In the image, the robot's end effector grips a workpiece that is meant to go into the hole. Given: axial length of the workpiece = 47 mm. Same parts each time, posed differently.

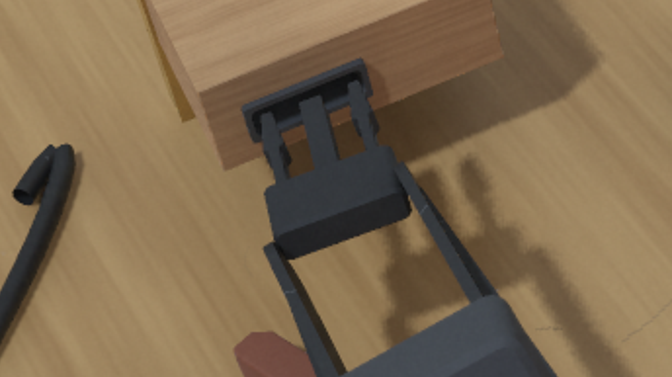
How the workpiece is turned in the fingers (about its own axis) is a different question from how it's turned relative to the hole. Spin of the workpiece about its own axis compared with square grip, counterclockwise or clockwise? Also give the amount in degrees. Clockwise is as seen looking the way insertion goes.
clockwise, 8 degrees

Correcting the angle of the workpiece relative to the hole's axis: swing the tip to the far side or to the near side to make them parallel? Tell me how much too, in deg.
near side, 6 degrees

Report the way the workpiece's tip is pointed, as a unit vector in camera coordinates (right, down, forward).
[-0.20, -0.56, 0.81]

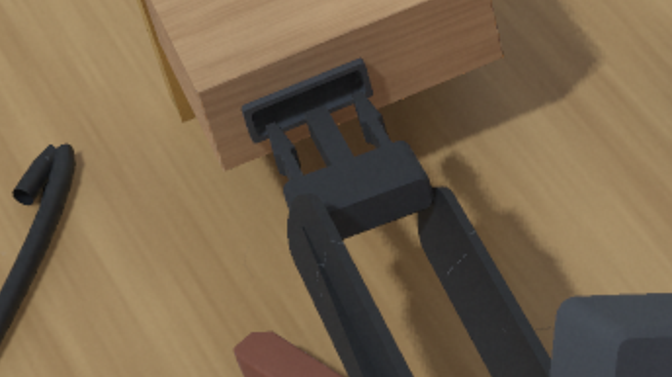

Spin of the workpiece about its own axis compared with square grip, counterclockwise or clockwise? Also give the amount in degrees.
counterclockwise, 24 degrees

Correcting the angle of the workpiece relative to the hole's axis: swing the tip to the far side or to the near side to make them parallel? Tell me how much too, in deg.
near side, 10 degrees

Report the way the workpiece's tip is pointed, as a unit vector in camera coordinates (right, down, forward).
[-0.32, -0.44, 0.84]

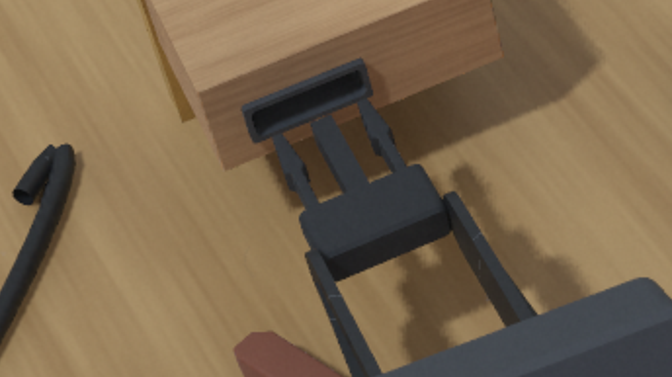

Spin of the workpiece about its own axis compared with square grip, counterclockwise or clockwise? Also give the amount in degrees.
0 degrees

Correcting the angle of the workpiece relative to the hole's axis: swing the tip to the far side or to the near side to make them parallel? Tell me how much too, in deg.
0 degrees

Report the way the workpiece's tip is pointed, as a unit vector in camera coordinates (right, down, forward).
[-0.38, -0.56, 0.73]

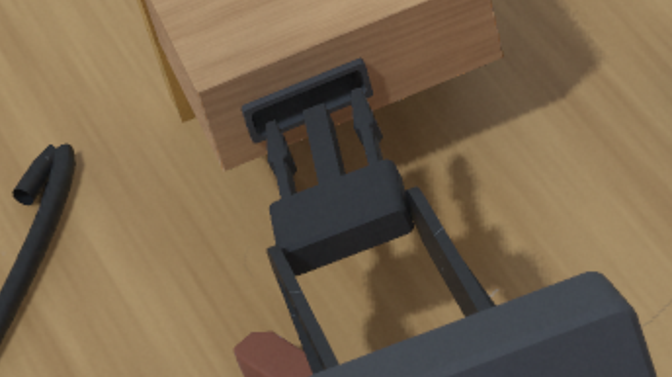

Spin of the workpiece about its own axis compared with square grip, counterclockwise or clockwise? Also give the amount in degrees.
counterclockwise, 8 degrees

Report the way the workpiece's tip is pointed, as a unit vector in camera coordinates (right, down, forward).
[-0.20, -0.62, 0.76]

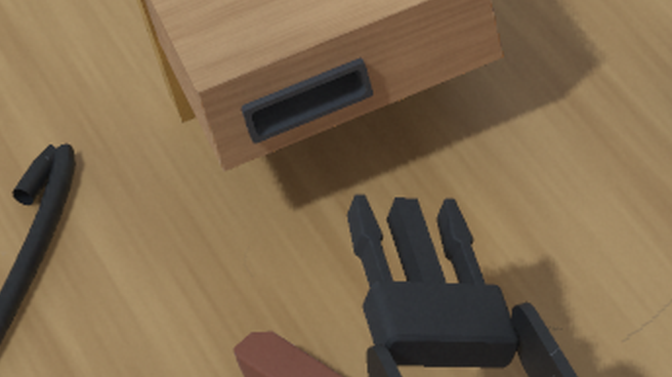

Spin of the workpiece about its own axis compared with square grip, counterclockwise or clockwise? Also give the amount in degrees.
clockwise, 17 degrees

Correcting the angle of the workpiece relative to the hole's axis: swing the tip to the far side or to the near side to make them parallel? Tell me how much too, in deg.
far side, 2 degrees

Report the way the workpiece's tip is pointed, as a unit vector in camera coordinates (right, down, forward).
[-0.27, -0.65, 0.71]

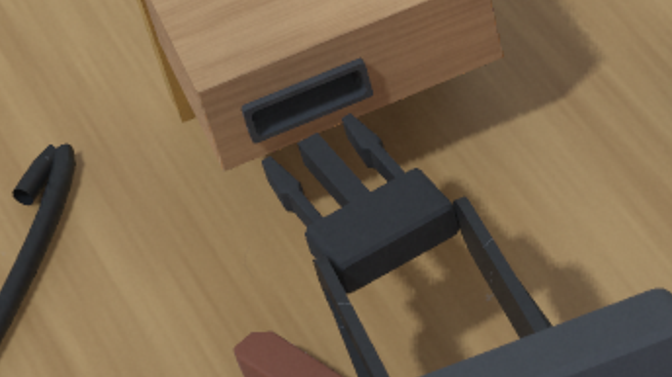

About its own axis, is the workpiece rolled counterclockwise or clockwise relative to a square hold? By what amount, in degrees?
0 degrees

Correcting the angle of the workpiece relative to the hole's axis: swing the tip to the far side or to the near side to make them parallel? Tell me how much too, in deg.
0 degrees

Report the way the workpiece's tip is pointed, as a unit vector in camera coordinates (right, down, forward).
[-0.51, -0.48, 0.71]

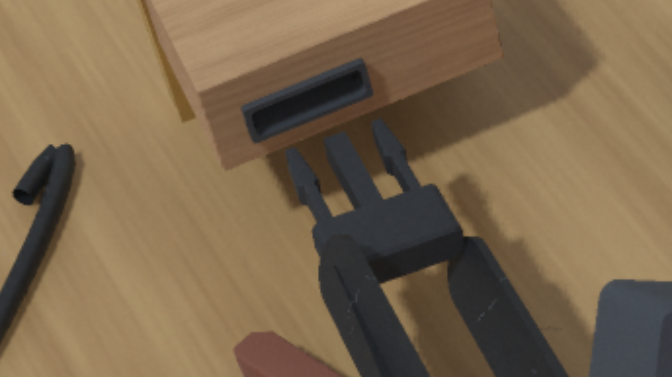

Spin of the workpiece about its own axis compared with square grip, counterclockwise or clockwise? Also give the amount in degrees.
counterclockwise, 25 degrees

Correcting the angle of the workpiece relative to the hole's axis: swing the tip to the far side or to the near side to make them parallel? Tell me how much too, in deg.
0 degrees

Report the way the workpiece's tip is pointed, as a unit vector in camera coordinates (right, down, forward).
[-0.38, -0.56, 0.74]

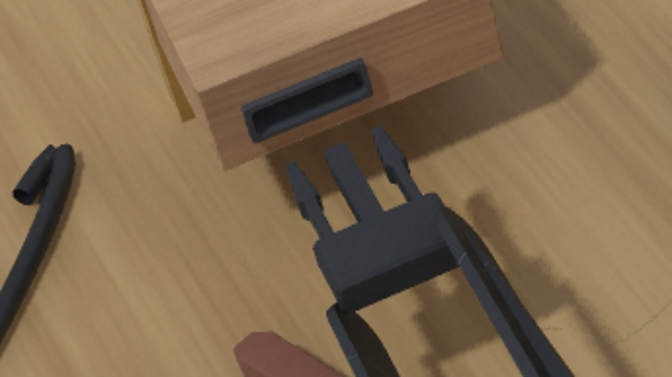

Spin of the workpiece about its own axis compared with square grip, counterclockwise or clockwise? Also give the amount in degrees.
clockwise, 28 degrees

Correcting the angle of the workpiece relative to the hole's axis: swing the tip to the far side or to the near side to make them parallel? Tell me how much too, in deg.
0 degrees

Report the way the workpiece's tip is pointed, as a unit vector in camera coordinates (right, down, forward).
[-0.38, -0.56, 0.73]
